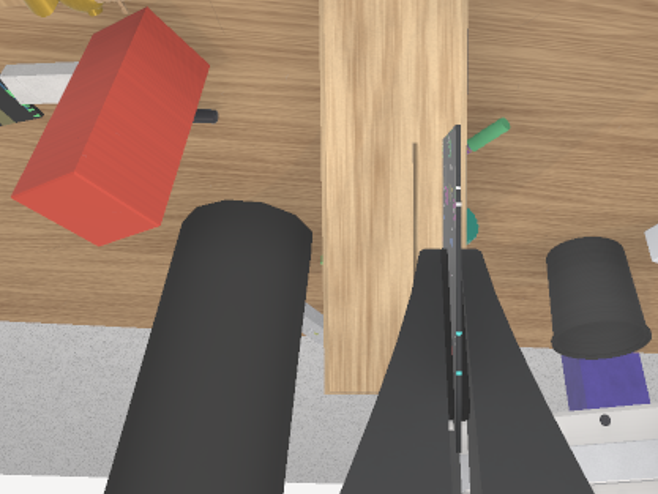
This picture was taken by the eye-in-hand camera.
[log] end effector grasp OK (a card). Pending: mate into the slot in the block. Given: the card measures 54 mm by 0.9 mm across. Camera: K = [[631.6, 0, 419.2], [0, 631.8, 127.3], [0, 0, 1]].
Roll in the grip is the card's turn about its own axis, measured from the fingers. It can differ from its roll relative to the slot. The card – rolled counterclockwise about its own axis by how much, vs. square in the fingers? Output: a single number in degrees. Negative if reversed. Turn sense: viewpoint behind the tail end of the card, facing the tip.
0
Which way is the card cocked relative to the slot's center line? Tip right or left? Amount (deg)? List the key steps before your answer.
Tip at [444, 229]
50 mm back along its center line: [450, 254]
If it were straight, that would be at [452, 285]
The difference has a component of 2.4 px left
At about 4.49 px/mm, that's 2.4 / 4.49 = 0.5 mm
Its tail end leans asin(0.5 / 50) = 1° that way, so its tip points right
So: right, 1 deg
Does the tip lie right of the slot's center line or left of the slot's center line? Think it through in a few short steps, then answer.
Tip at [444, 229], slot at [415, 226]
Gap along the axis ≈ 14.6 mm
Pushed straight in, it lands at [442, 217]
Its miss has a component of 27.3 px right
Scale that way ≈ 3.08 px/mm
Offset = 27.3 / 3.08 = 8.9 mm
So: right
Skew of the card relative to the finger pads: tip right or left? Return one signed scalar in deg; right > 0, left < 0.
1
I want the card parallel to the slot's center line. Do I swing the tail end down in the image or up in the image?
down
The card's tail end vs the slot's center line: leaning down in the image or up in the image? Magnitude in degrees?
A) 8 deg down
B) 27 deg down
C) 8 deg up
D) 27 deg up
C
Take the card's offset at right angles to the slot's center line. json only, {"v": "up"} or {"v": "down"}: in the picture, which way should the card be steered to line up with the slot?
{"v": "down"}
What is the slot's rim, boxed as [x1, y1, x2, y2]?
[413, 146, 417, 304]
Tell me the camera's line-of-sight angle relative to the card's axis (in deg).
7 deg
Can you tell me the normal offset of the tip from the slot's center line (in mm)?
9.3 mm
